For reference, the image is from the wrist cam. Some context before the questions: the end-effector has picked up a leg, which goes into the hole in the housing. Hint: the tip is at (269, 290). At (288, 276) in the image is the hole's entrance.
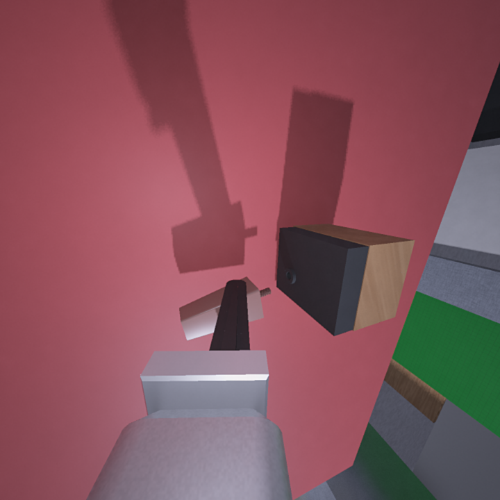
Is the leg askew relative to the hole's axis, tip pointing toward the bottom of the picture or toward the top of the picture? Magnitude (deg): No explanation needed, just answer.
up, 9.5 deg
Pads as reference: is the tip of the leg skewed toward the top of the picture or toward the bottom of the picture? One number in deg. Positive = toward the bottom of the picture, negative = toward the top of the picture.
-10.7
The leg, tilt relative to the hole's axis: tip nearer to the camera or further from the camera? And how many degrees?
nearer, 5.1 deg
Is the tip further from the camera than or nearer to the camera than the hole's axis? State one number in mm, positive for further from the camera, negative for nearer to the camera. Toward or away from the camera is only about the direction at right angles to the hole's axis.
-1
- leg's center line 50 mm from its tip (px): (213, 312)
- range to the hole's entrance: 18.1 cm
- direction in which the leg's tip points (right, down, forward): [0.91, -0.27, 0.32]
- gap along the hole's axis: 22 mm
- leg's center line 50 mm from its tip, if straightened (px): (211, 301)
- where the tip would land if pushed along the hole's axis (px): (291, 286)
